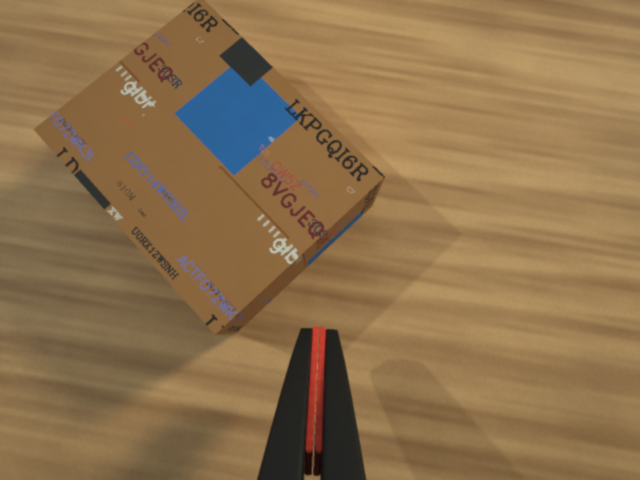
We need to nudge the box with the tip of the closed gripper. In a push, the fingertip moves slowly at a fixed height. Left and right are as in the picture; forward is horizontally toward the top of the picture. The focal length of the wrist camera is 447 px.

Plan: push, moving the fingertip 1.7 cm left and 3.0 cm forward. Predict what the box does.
It slides along with almost no turn.
